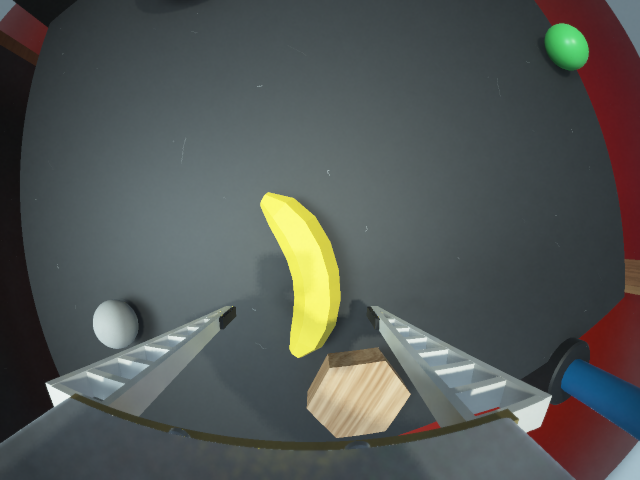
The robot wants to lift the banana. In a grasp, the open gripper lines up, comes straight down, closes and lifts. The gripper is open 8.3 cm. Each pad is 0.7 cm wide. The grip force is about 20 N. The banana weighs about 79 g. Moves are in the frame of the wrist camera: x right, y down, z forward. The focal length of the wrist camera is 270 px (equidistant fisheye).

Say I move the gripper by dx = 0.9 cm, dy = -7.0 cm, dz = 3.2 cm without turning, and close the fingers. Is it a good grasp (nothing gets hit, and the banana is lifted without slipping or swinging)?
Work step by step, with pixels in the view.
Open fingertips: (259, 207) and (371, 206)
Their height above the table: 1.7 cm
Way in: clear.
The fingers overlap it by 0.9 cm from their tips.
They meet a corner or a slope.
That's too steep for friction to hold.
Answer: No

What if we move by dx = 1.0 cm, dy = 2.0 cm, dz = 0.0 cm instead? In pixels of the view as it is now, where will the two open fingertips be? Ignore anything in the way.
(252, 341) and (380, 340)

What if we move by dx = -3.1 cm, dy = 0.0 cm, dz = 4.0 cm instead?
(215, 296) and (318, 298)
